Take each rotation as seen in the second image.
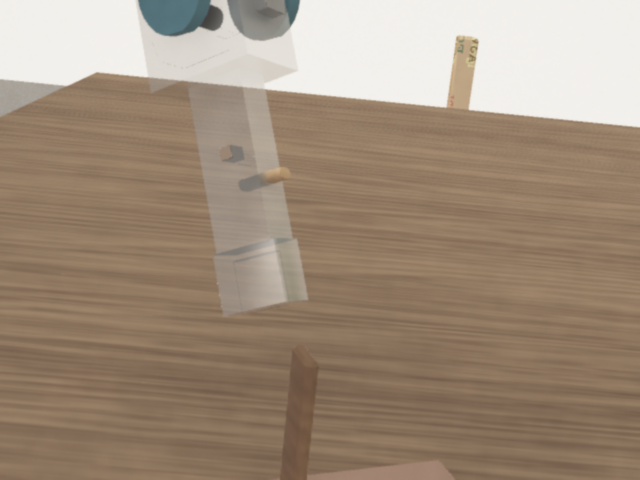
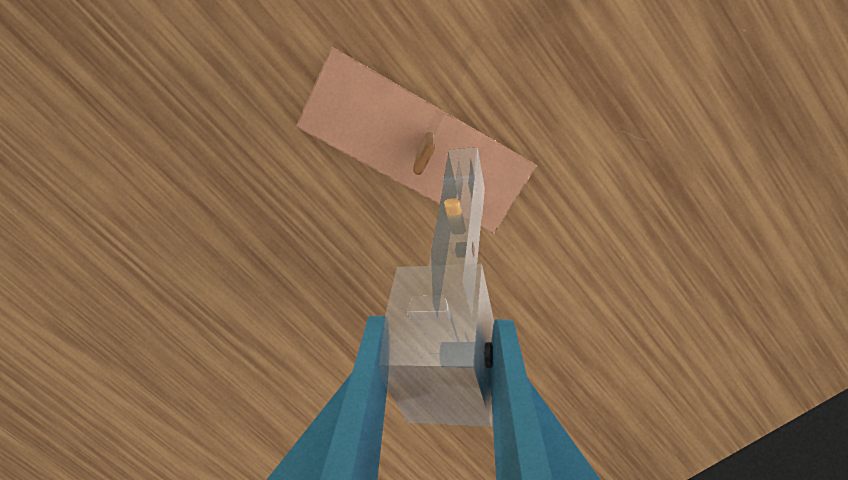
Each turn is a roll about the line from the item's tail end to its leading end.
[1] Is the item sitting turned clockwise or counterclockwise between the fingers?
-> Counterclockwise
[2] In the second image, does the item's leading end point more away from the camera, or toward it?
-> Away
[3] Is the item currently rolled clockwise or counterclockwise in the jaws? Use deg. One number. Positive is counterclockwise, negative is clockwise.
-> 12
